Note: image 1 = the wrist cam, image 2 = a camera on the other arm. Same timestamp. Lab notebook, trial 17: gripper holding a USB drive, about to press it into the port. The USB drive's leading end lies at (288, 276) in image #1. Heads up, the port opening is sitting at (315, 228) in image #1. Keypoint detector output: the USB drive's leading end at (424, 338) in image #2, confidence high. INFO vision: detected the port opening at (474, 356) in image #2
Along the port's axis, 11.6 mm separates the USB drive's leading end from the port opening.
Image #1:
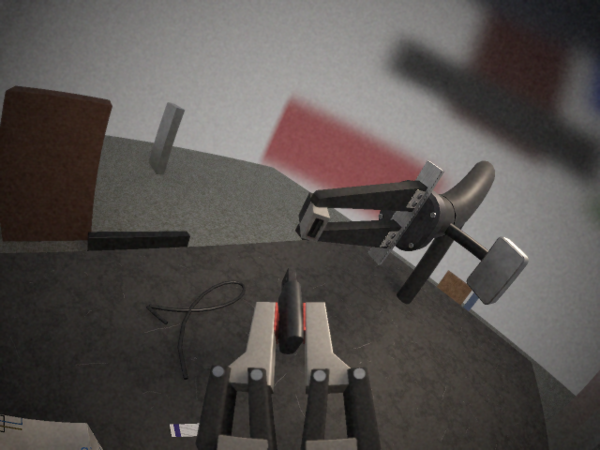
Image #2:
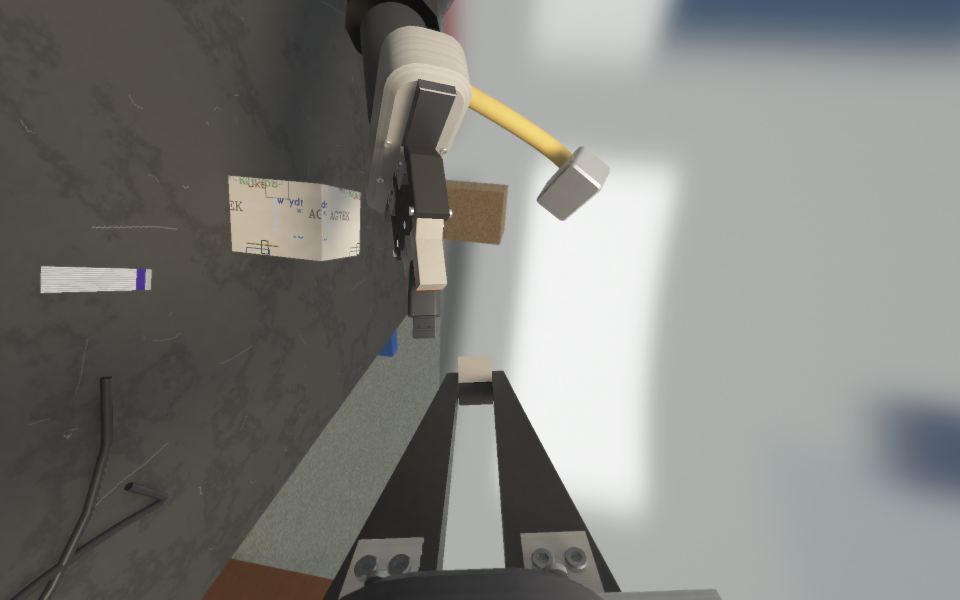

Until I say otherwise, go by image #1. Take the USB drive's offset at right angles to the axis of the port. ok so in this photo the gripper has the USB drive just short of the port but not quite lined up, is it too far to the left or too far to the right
too far to the left

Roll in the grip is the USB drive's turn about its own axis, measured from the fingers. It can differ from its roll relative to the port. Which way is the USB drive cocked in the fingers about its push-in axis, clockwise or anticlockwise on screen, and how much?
clockwise, 20°

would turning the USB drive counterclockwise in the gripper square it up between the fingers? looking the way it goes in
yes

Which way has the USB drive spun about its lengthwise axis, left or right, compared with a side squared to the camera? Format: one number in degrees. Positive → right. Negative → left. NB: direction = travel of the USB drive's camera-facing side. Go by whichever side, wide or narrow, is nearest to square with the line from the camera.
20

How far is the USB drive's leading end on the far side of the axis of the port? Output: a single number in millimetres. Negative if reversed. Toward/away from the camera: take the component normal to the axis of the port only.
22

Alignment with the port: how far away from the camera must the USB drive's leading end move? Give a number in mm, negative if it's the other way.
-22
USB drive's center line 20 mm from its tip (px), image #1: (289, 304)
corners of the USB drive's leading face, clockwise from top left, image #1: (288, 267), (296, 269), (288, 284), (281, 282)
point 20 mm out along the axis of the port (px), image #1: (320, 252)
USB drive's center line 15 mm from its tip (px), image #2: (424, 311)
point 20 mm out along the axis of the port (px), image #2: (473, 319)
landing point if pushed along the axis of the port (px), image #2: (424, 359)
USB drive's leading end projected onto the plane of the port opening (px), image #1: (287, 262)
